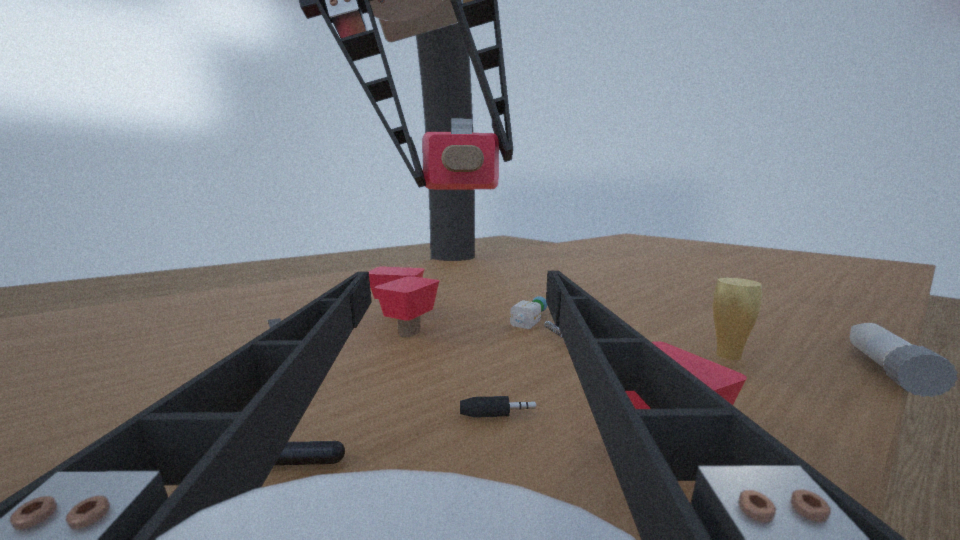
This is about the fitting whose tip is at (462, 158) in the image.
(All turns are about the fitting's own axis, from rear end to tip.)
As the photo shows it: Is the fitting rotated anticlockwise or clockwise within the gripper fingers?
Clockwise

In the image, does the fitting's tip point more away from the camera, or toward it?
Toward

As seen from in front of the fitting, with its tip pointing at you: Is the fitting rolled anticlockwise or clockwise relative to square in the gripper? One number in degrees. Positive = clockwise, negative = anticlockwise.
17

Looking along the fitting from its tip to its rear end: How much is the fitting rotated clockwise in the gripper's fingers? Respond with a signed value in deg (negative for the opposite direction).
17
